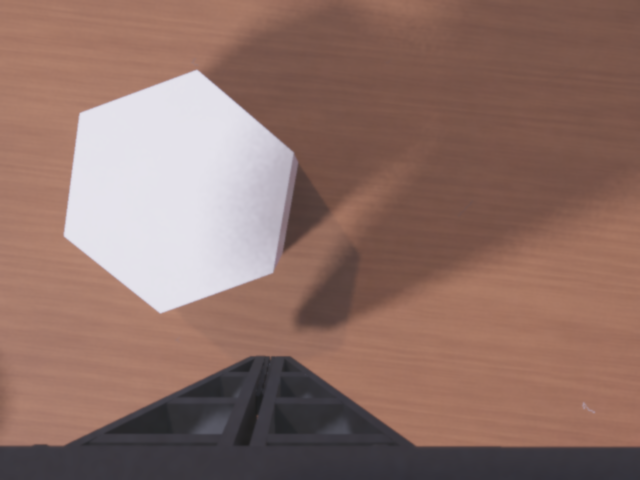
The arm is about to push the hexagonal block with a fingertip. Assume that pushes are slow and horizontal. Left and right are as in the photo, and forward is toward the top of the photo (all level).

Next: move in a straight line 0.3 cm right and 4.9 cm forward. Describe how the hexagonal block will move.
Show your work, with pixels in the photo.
The push goes from [270, 364] to [280, 161].
In the photo, it goes mostly up.
The center of mass is at [196, 194]. Projected to the push's height, it's at [201, 194].
The push's line passes right of the center of mass.
Pushing up, right of the center of mass, turns it counterclockwise.
Answer: It slides, and turns counterclockwise by about 30° (seen from above).

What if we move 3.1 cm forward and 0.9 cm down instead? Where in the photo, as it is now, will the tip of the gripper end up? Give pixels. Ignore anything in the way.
[272, 233]

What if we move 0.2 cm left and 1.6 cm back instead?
[263, 426]
